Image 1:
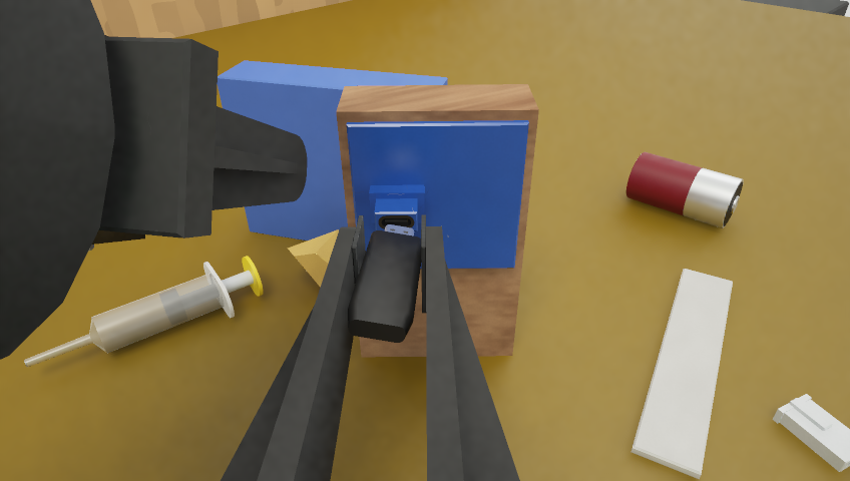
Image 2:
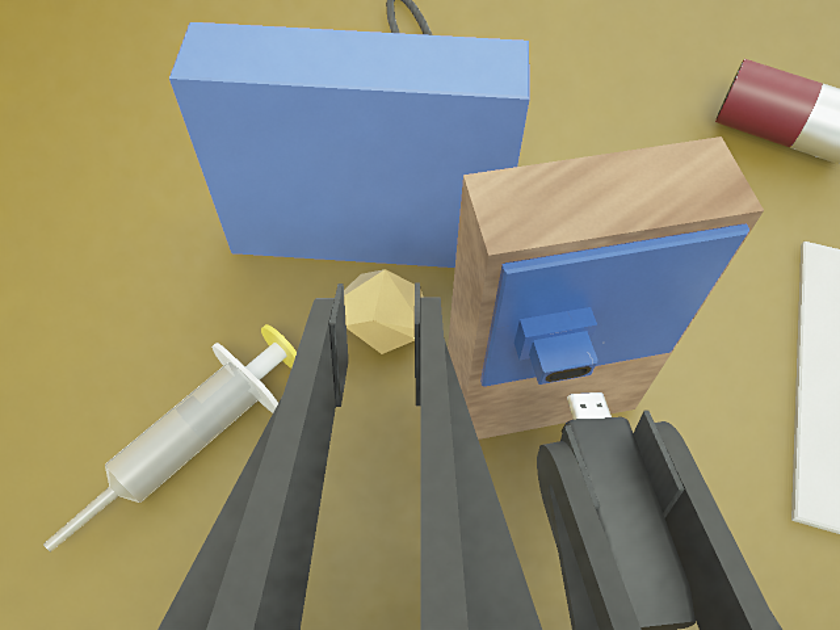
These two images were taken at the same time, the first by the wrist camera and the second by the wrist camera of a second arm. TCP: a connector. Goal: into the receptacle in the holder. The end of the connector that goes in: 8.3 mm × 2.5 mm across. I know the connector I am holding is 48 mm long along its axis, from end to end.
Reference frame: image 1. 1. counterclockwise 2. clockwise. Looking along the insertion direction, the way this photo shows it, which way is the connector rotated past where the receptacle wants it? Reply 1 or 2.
2
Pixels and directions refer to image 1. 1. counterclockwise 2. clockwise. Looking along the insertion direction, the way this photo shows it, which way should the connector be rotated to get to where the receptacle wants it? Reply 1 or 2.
1
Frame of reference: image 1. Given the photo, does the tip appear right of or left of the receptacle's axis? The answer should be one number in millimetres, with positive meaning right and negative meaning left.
+1.1
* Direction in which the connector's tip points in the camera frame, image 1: [0.06, -0.46, 0.89]
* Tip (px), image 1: (399, 229)
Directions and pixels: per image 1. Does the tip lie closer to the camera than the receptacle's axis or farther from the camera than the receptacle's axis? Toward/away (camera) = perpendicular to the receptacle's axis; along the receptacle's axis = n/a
Closer
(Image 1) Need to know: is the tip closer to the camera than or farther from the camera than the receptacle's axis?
Closer
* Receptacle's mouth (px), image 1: (396, 222)
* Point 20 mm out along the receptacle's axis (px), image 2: (597, 459)
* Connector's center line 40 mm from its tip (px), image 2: (647, 582)
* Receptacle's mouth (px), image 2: (568, 374)
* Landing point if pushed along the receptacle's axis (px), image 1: (400, 217)
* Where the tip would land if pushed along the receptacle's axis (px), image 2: (575, 369)
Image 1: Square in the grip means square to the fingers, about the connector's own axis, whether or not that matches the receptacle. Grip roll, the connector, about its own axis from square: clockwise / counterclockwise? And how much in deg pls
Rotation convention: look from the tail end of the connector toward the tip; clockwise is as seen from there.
Clockwise, 10°
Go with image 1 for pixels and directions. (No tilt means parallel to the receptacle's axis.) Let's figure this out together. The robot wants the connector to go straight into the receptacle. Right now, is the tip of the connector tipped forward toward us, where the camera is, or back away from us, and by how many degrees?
Back away from us, 7 degrees.
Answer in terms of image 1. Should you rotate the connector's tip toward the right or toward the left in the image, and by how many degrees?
Toward the left, 4°
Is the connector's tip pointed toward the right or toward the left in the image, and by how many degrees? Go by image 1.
Toward the right, 4°
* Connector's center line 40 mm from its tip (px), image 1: (381, 309)
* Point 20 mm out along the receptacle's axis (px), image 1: (393, 263)
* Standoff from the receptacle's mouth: 6.5 mm
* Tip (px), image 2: (584, 395)
